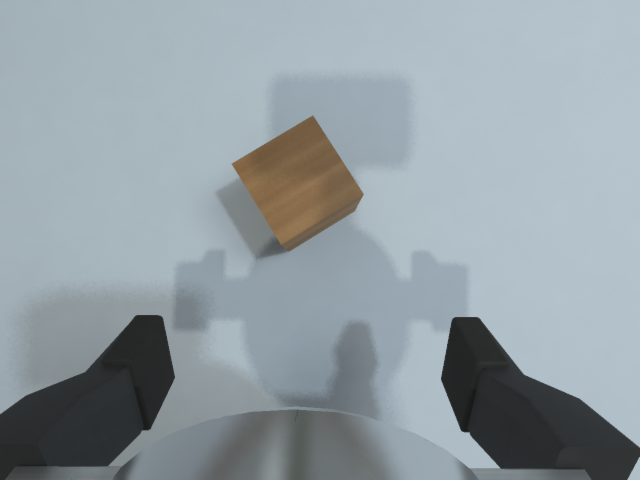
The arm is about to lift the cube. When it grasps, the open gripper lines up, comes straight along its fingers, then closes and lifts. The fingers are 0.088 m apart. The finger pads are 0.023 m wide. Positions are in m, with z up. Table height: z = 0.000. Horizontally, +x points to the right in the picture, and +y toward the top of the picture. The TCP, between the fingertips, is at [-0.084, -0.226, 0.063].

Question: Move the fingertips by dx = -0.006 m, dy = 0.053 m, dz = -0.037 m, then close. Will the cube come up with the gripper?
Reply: Yes

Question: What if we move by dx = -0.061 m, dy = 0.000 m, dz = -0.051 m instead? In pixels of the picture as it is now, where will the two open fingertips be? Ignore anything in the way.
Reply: [81, 326] and [274, 328]

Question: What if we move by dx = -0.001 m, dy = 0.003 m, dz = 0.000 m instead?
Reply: [165, 338] and [440, 340]

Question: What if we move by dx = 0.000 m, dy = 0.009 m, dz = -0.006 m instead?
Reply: [177, 317] and [438, 319]
